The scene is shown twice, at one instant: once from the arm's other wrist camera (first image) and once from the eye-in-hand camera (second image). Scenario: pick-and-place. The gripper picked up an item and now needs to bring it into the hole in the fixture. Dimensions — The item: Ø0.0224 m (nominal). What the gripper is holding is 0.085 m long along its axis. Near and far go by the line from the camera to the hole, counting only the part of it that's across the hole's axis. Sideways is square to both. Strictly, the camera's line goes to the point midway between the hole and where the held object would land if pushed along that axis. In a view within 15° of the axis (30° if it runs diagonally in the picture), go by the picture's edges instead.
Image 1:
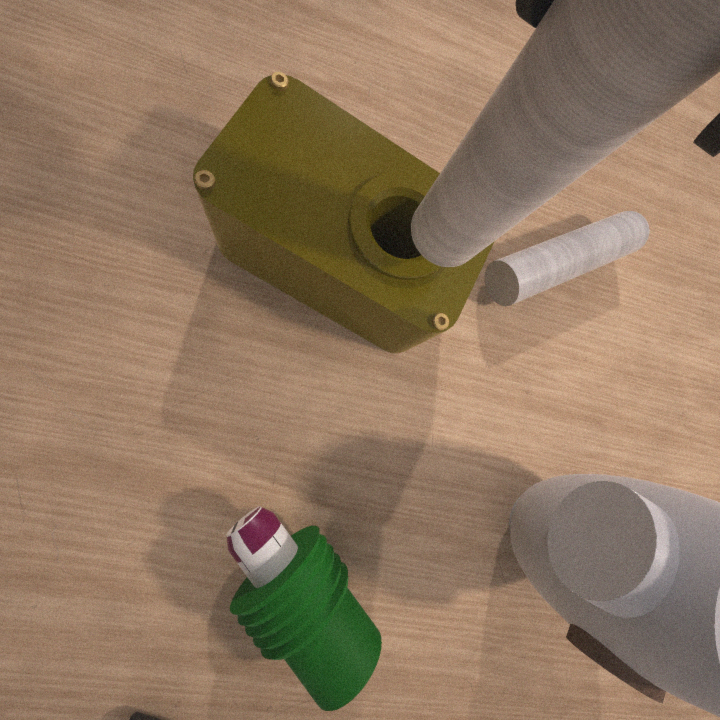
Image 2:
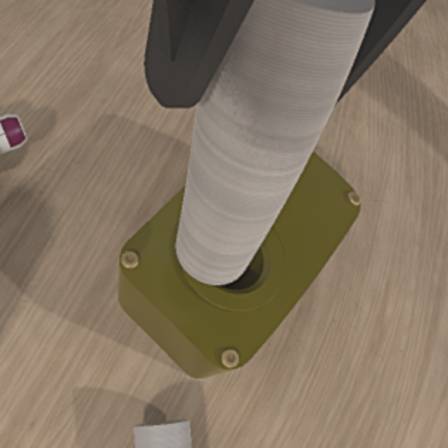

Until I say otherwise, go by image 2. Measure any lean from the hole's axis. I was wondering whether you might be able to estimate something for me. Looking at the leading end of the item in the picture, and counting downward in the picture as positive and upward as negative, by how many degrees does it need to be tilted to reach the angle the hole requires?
-4°
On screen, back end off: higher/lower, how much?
Higher, 4°
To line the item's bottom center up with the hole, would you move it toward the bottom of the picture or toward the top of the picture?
Up
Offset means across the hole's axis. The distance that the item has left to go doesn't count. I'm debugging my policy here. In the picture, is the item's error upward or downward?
Downward
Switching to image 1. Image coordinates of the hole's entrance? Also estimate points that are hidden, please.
(404, 223)
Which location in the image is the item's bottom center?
(446, 231)
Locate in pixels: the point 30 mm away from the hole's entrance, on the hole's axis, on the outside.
(443, 164)
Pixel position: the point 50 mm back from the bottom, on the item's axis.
(571, 98)
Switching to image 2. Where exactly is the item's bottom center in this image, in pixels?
(212, 249)
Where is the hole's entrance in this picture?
(234, 254)
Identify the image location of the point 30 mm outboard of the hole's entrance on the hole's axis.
(263, 214)
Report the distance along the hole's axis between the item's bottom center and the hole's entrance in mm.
15.0 mm
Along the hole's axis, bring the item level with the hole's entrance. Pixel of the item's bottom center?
(202, 266)
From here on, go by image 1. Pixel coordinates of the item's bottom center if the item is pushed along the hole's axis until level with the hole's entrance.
(426, 252)
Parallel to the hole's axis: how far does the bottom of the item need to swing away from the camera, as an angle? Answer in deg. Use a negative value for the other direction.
-5
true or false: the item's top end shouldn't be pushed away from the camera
false
